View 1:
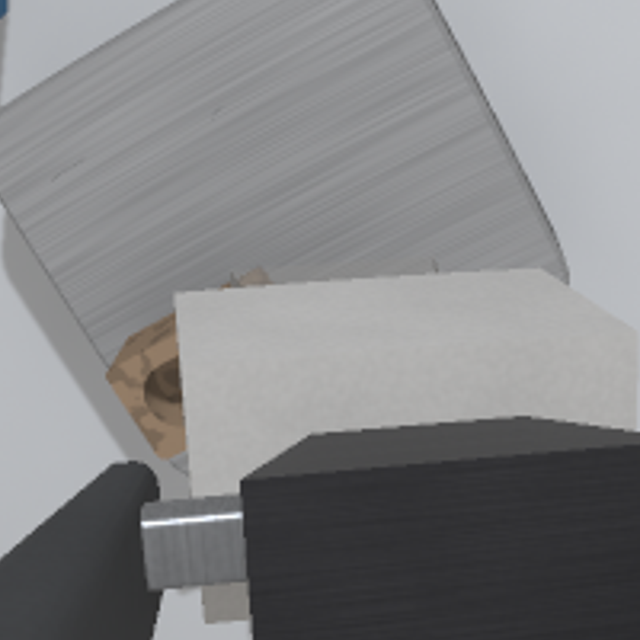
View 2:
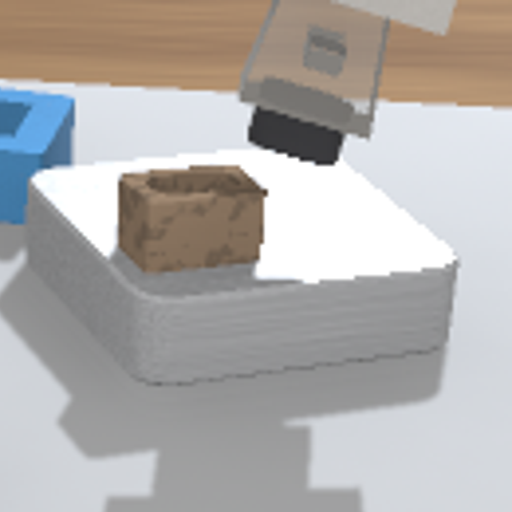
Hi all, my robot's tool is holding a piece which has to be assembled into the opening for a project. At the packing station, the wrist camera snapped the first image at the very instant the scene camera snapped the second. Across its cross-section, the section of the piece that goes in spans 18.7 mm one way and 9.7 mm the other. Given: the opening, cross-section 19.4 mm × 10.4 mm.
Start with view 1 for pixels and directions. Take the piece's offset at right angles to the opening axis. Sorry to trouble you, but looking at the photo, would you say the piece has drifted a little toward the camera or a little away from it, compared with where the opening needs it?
toward
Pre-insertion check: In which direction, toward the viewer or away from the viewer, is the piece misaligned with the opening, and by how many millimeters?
Toward the viewer, 16 mm
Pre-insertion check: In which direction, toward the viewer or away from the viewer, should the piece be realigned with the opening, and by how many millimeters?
Away from the viewer, 16 mm
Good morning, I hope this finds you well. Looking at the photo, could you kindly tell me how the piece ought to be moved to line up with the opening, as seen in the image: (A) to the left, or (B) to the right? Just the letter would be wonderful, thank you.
A
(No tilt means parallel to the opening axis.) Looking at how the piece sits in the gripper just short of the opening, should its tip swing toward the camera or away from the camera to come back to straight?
Its tip should swing 10° toward the camera.
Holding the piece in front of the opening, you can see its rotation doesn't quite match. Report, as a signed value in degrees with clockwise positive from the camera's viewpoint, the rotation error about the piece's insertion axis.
+27 degrees
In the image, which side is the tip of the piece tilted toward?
Left
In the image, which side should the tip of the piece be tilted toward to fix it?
Right
